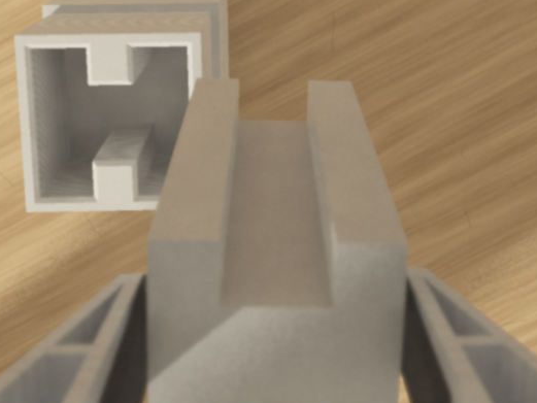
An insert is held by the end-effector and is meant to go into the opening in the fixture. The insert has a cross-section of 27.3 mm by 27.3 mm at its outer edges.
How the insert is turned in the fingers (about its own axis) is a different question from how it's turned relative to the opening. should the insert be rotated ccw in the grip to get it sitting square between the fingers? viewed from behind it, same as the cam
yes
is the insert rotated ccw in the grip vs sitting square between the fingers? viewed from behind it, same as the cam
no
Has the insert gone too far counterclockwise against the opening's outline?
No
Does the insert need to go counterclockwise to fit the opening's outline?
Yes
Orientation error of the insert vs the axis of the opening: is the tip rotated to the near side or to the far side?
near side
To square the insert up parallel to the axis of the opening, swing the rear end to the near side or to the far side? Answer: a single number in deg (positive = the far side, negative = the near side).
-2
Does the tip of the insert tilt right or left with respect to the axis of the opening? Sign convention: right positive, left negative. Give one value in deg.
-1
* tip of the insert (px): [271, 152]
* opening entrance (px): [111, 124]
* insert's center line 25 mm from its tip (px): [272, 208]
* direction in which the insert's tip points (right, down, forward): [-0.02, -0.22, 0.97]
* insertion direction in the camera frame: [-0.02, -0.18, 0.98]
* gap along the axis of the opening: 16.5 mm
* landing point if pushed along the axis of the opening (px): [271, 127]
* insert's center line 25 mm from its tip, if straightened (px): [272, 202]
